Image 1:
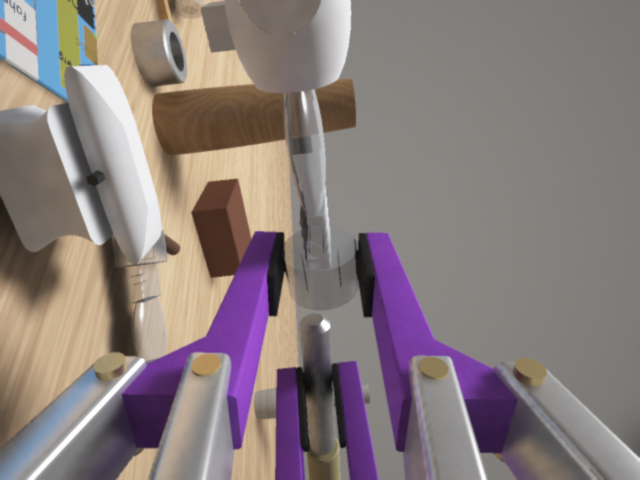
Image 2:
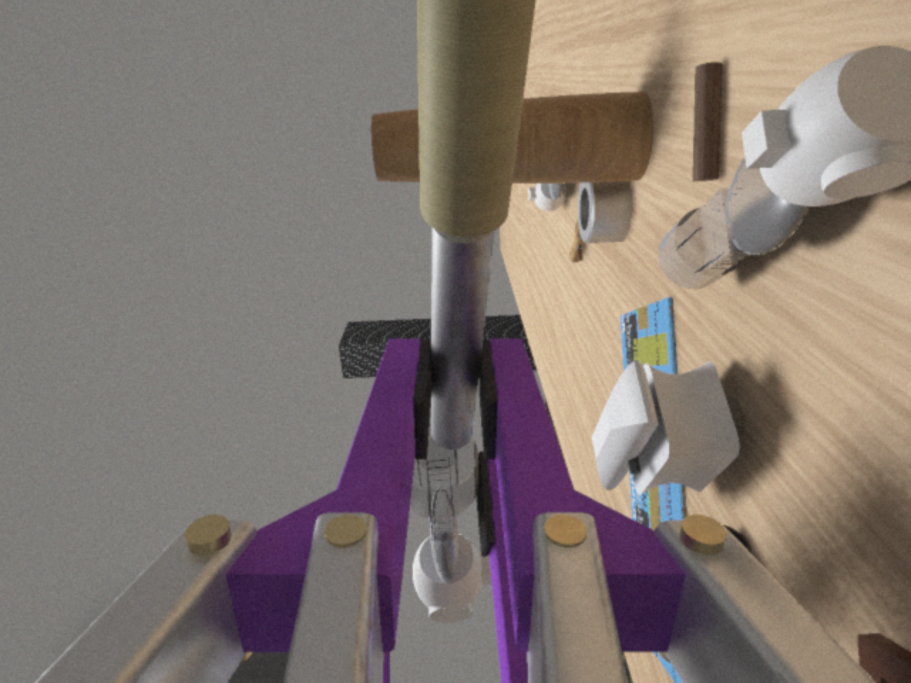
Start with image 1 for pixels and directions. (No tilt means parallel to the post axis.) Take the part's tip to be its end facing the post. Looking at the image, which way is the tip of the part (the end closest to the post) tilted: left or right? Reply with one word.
right
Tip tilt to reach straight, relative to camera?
5.4° toward the camera.
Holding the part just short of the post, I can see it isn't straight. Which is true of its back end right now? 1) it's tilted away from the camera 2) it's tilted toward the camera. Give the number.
2
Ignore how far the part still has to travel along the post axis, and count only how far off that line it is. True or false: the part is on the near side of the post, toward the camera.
False
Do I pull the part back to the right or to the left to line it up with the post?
left
